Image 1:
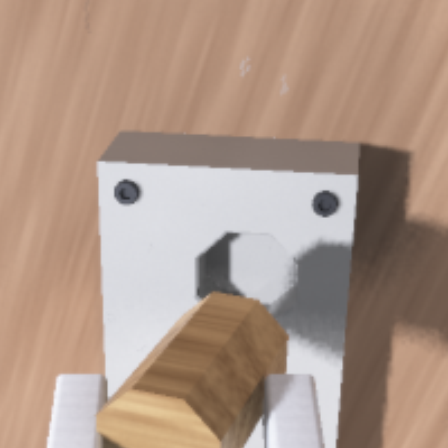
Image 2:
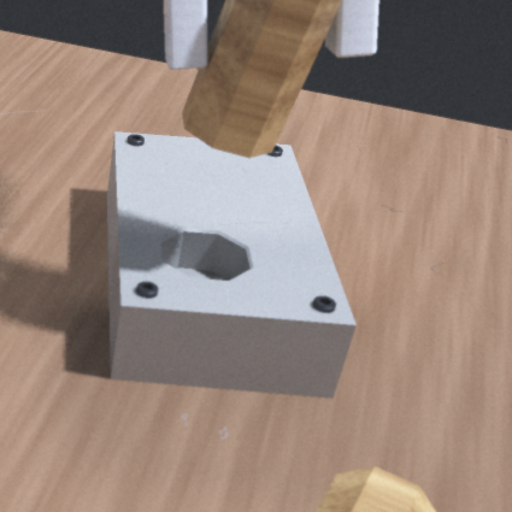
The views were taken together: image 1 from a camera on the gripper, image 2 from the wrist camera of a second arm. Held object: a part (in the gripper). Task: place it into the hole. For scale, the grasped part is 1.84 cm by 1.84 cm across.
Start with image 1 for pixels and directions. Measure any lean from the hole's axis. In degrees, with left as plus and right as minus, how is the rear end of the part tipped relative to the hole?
+11.2°

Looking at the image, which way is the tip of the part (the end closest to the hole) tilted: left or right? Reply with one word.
right

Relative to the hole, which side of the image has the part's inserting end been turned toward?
Right

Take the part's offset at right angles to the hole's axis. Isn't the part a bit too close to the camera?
Yes

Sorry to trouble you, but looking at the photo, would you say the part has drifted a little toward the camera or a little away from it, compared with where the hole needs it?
toward

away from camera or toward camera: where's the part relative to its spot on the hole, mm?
toward camera, 2.6 mm
